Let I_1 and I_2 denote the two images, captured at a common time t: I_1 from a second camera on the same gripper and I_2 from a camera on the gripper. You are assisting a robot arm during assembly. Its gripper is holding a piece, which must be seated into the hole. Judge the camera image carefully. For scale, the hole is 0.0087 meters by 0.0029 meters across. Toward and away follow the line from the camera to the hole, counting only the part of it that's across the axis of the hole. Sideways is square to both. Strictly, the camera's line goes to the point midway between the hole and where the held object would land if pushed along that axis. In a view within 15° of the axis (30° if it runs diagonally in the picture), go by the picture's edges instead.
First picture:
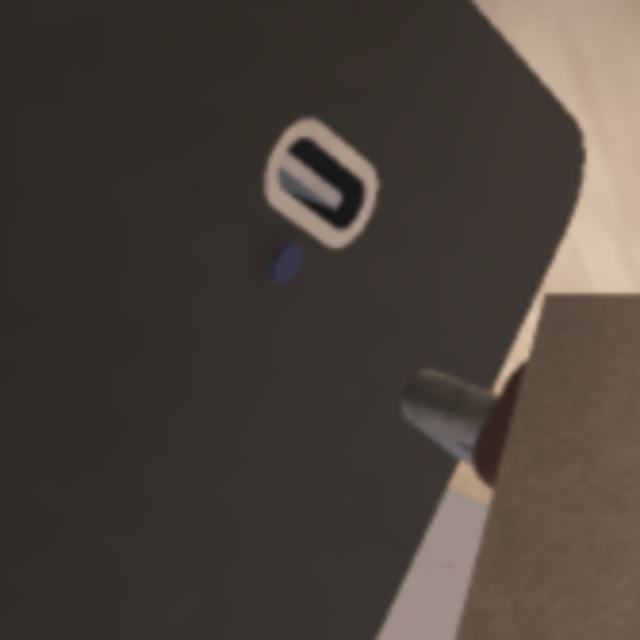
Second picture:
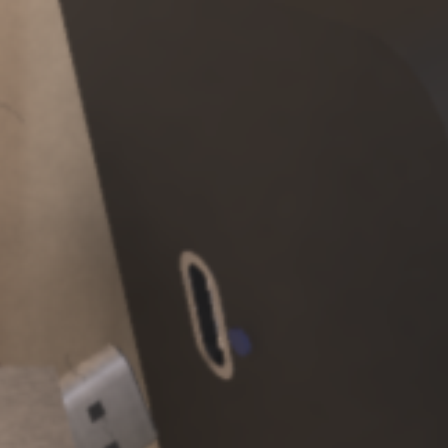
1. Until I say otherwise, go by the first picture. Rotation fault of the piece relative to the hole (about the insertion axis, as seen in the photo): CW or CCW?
CW
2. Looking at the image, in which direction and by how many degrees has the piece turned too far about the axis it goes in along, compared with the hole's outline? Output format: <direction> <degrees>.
clockwise 5.3
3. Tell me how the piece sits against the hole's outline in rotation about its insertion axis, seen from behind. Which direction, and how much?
Clockwise, 5.3 degrees
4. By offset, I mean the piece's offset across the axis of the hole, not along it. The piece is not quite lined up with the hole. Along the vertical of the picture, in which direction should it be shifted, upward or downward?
Upward
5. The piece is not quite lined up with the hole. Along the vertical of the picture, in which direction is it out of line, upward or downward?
Downward
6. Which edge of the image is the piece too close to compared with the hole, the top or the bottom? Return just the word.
bottom
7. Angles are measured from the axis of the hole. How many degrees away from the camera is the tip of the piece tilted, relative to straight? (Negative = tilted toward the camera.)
9.3°
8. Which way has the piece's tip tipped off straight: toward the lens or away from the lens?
Away from the lens, by 9.3°.
